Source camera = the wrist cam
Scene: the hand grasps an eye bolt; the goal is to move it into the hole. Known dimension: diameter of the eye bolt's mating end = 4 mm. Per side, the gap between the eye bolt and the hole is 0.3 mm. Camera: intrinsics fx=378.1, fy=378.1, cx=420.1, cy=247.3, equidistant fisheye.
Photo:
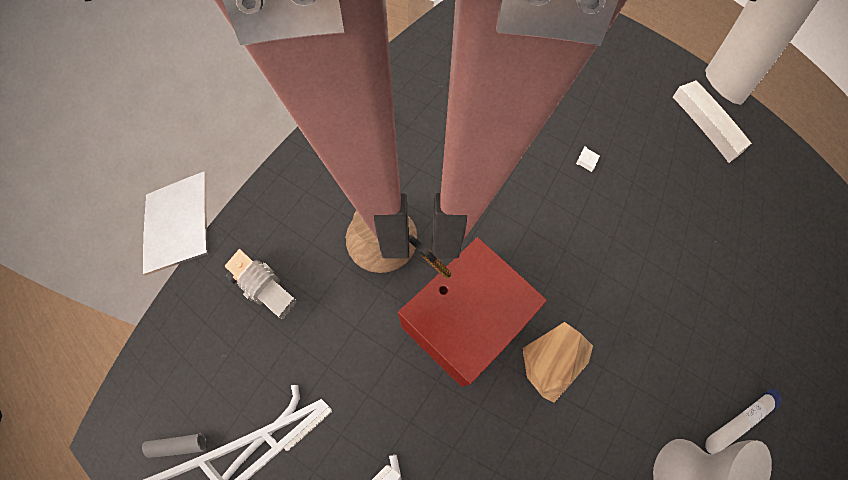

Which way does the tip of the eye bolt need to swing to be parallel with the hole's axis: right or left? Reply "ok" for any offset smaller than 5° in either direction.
Left
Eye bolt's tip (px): (447, 274)
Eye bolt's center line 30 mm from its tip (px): (423, 250)
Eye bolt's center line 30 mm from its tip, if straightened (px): (452, 248)
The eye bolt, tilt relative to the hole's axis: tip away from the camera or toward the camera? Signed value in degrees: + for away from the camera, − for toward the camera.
5
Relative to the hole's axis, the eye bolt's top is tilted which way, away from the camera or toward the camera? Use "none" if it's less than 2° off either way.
Toward
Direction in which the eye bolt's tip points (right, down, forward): [0.36, 0.36, 0.86]
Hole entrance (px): (443, 290)
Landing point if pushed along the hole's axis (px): (443, 292)
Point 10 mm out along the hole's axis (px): (444, 284)
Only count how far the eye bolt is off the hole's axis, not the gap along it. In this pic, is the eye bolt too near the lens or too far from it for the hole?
Too near
